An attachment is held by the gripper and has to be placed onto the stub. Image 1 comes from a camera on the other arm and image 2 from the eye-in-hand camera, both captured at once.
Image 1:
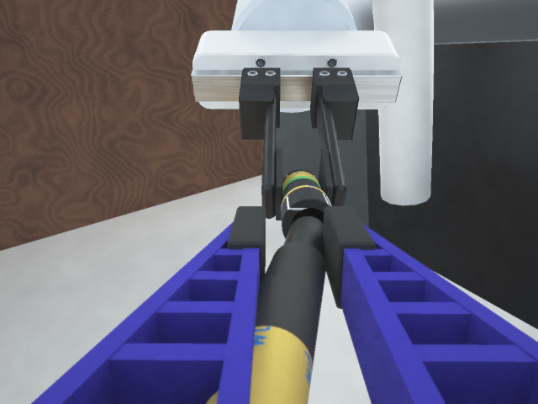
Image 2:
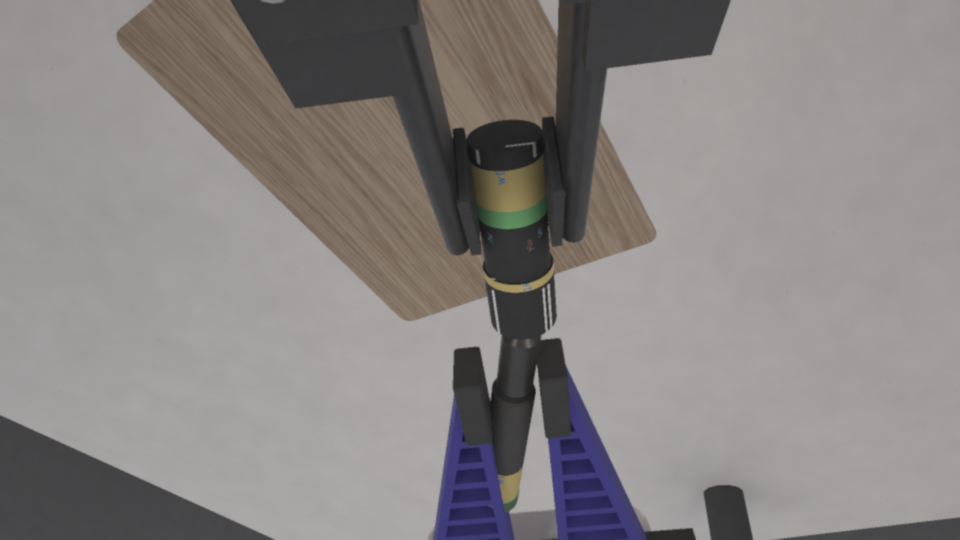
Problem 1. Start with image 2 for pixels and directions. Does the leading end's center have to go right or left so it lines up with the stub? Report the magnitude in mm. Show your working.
Leading end at (523, 317), stub at (522, 327)
Gap along the axis ≈ 3.6 mm
Pushed straight on, it lands at (522, 328)
Its miss has a component of 0.1 px left
Scale that way ≈ 4.14 px/mm
Offset = 0.1 / 4.14 = 0.0 mm
=> 0.0 mm
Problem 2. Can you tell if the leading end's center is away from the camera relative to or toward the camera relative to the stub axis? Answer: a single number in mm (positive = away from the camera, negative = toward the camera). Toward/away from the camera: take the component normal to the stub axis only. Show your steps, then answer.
Image 2: leading end at (523, 317), stub at (522, 327)
Image 1: leading end at (310, 226), stub at (308, 231)
Let g be the gap along the axis, d the offset away from image 2's camera, and s the offset to the right in image 2
s ≈ 0.0 mm
In image 2 it looks 2.6 mm out along the axis: 0.73 g + 0.69 d = 2.6
In image 1 it looks 1.4 mm out along the axis: 0.36 g - 0.86 d + 0.36 s = 1.4
Solving: g = 3.7 mm, d = -0.1 mm
=> -0.1
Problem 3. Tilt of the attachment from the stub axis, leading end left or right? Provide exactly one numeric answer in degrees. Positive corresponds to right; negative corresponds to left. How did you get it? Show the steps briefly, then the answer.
Leading end at (523, 317)
30 mm back along its center line: (512, 209)
If it were straight, that would be at (538, 210)
The difference has a component of 26.2 px left
At about 4.85 px/mm, that's 26.2 / 4.85 = 5.4 mm
Its rear end leans asin(5.4 / 30) = 10° that way, so its leading end points right
=> 10
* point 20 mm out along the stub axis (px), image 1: (315, 209)
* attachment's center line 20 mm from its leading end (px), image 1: (304, 206)
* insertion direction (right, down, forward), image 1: [-0.19, 0.28, -0.94]
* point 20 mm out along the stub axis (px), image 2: (531, 262)
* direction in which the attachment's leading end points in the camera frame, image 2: [0.13, 0.79, 0.60]
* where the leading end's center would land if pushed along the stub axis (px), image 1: (308, 230)
